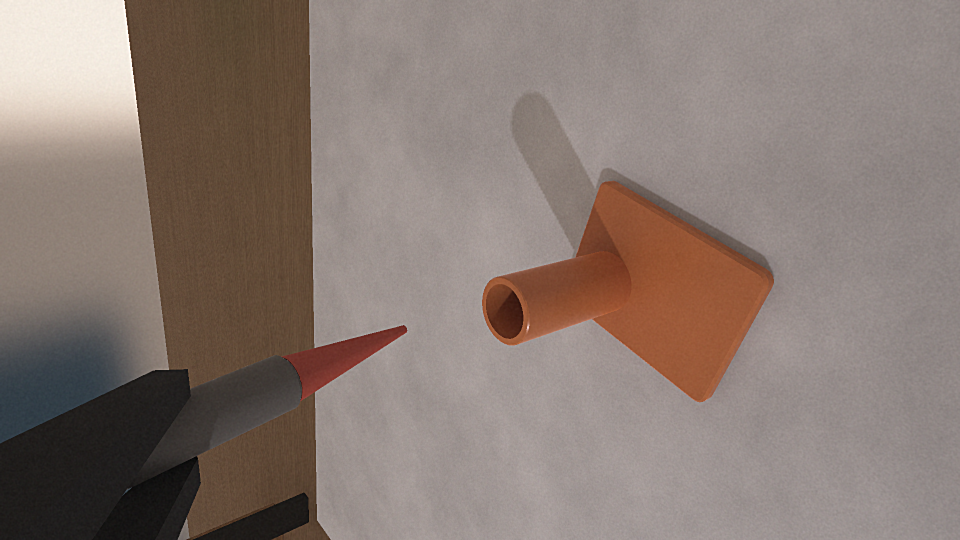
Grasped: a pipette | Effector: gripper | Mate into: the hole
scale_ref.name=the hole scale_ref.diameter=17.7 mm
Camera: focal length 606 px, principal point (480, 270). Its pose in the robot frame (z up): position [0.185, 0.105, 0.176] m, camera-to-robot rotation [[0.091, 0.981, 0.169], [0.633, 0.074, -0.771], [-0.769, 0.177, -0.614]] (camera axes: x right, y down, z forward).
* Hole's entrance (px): (503, 311)
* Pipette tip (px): (404, 329)
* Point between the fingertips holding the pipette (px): (181, 424)
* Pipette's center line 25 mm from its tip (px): (328, 362)
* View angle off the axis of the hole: 51°
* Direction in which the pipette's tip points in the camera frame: [0.63, -0.25, 0.74]
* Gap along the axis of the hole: 39.6 mm
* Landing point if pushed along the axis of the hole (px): (513, 298)
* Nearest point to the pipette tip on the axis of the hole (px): (396, 342)

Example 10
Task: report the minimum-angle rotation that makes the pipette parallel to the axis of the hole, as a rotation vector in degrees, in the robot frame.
[11, -3, 0]

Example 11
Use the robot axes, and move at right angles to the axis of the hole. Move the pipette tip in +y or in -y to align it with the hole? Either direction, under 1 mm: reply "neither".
-y

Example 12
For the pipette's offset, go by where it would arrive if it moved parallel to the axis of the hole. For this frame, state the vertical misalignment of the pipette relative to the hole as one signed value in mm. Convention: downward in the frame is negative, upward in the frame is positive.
+3.0 mm

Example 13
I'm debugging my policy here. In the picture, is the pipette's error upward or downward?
Upward

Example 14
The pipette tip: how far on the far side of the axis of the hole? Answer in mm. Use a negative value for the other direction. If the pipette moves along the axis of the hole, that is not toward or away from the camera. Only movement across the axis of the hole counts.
-6.0

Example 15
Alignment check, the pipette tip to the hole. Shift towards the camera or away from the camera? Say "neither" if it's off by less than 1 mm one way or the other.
Away

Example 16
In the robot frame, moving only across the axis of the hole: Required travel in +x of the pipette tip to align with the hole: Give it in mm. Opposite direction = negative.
4.7

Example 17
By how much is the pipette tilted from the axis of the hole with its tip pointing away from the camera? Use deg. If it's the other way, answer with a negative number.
9

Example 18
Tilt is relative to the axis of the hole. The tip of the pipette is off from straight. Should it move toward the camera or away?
toward

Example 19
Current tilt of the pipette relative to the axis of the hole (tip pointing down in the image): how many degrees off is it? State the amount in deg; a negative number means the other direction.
-6

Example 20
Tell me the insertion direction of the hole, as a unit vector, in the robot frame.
[0.00, 0.00, -1.00]
